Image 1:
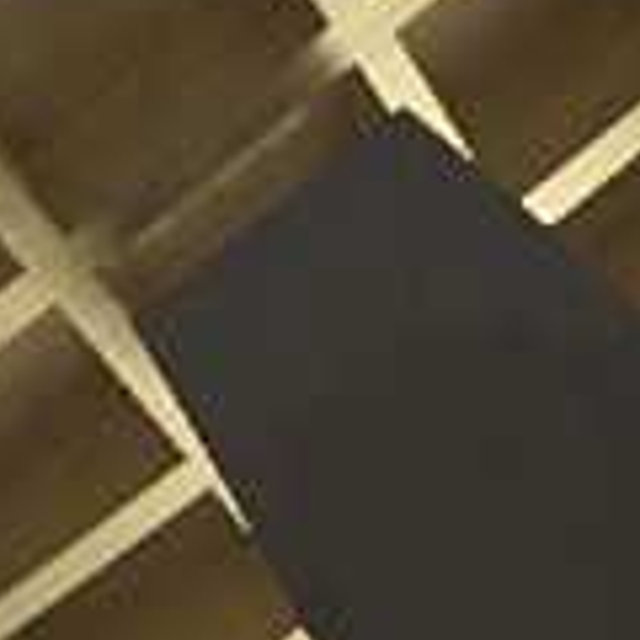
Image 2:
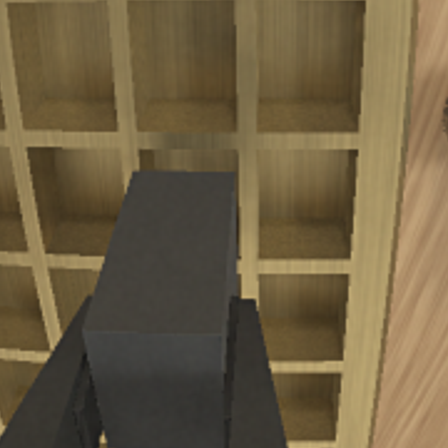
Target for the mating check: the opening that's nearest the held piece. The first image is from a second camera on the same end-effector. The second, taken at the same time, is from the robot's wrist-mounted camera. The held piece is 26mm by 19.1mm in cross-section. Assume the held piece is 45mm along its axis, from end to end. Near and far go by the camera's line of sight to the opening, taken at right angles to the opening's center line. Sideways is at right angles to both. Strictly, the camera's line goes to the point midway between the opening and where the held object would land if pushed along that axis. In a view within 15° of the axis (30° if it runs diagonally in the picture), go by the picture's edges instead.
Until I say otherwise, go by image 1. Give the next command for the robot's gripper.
It's lined up and straight, so push it straight in.
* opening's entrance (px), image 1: [290, 255]
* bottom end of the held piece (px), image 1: [330, 300]
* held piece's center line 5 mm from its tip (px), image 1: [355, 331]
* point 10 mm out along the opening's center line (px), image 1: [338, 312]
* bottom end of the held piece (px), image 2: [187, 228]
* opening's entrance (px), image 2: [191, 206]
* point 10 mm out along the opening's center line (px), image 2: [186, 234]
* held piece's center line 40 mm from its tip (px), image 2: [162, 375]
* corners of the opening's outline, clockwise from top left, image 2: [138, 148], [238, 149], [240, 260], [148, 258]
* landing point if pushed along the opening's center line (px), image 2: [191, 206]
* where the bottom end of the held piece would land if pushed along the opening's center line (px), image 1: [291, 255]
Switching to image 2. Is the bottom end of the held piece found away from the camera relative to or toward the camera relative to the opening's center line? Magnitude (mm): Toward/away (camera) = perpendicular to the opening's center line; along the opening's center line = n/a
toward, 0.1 mm
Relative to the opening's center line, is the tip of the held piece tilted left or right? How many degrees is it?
0°
